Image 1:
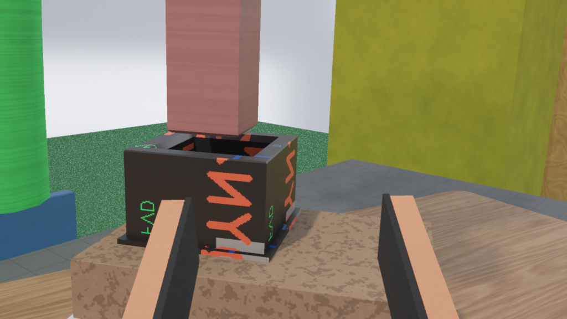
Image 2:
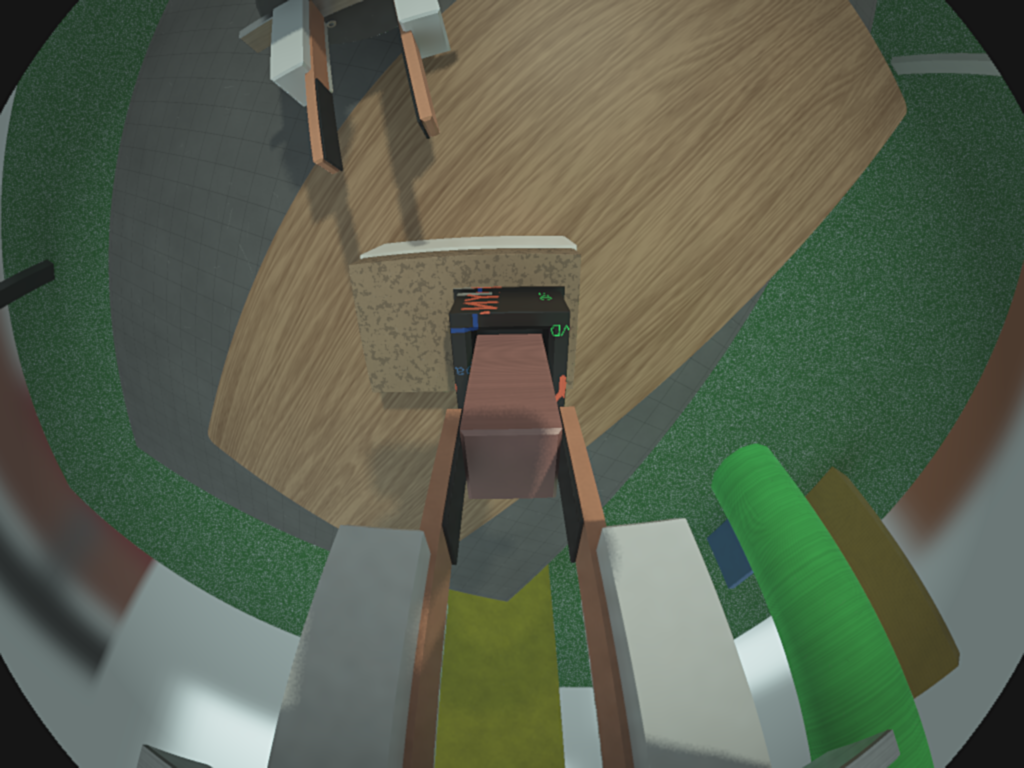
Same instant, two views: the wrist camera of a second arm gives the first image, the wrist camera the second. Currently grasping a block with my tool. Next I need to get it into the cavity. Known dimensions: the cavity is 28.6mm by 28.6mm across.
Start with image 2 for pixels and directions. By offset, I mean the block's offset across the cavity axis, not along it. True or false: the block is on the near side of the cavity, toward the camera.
True
